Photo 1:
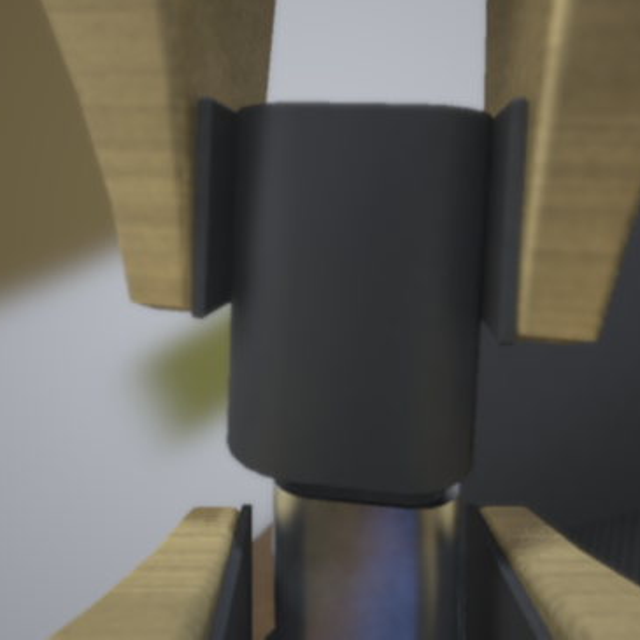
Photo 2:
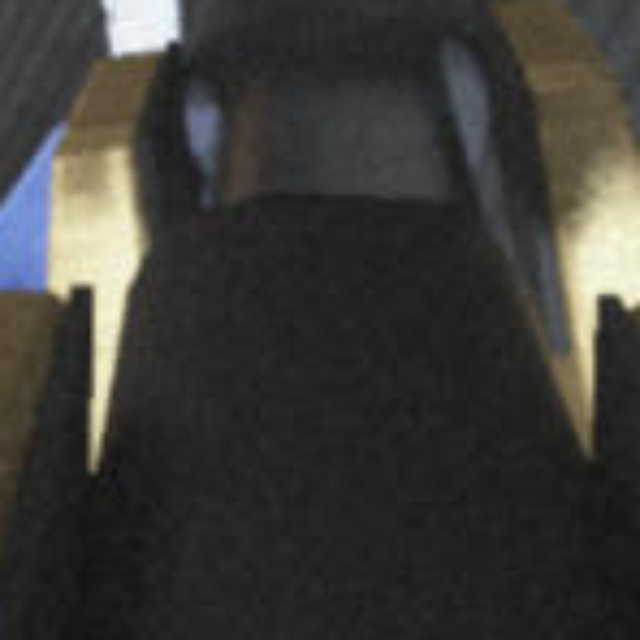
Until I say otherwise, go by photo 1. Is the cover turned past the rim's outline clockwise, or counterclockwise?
counterclockwise
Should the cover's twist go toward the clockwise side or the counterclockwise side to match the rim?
clockwise
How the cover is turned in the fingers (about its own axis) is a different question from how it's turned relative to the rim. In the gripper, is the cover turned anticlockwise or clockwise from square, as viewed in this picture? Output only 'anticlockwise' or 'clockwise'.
anticlockwise
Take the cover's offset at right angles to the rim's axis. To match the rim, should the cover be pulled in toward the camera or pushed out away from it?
Pushed out
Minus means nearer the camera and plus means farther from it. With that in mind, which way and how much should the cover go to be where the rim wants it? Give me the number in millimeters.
+0.8 mm
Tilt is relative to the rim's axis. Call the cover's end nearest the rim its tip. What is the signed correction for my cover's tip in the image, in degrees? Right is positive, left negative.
3°
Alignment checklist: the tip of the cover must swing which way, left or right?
right
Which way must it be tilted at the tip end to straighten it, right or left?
right
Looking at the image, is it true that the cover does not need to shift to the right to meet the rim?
No
